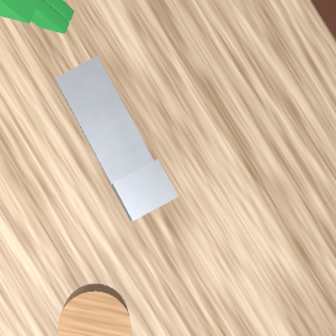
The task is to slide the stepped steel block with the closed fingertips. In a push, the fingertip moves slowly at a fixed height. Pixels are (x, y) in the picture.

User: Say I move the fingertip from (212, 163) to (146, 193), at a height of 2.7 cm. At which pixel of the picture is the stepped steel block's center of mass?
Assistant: (124, 156)

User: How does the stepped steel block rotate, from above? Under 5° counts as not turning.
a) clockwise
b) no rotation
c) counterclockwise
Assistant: a
